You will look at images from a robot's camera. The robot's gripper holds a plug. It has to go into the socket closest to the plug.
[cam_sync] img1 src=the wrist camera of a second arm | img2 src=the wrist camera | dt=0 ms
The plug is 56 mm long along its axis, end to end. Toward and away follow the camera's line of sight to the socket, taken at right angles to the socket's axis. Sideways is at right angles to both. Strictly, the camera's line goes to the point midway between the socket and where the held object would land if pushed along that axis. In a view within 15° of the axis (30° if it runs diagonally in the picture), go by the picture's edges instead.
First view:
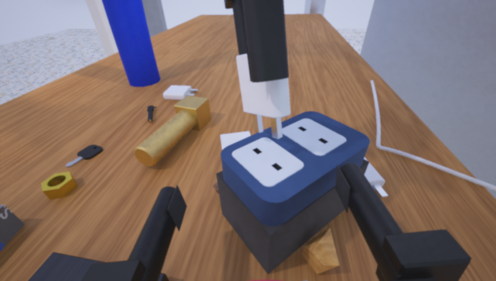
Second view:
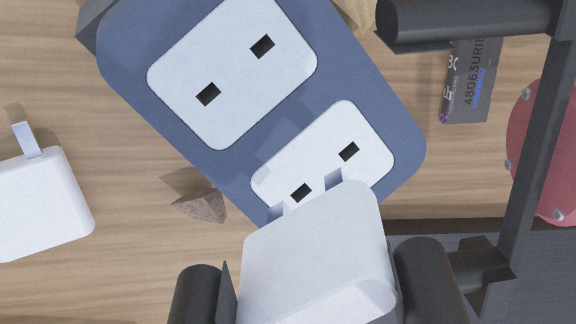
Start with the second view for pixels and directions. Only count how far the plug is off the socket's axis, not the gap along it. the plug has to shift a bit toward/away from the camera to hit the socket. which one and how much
away, 7 mm
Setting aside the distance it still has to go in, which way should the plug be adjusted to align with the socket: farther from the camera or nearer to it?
Farther
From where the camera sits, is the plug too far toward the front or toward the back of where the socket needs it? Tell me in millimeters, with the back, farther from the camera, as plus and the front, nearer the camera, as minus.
-7 mm
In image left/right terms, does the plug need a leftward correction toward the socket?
No
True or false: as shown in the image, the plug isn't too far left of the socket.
False
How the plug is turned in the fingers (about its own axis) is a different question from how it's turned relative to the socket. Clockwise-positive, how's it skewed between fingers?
-26°
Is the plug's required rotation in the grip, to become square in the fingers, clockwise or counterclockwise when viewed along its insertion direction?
Clockwise
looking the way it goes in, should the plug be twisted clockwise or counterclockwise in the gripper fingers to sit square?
clockwise
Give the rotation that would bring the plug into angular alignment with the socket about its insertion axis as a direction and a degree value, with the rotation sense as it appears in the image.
anticlockwise 2 deg
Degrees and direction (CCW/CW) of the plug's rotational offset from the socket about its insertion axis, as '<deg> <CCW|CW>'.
2 CW
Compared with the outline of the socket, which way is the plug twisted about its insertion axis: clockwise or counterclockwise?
It's twisted clockwise.
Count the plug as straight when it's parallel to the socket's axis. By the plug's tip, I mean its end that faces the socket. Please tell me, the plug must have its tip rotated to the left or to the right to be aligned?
To the left.
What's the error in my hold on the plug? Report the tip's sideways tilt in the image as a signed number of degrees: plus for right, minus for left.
18°
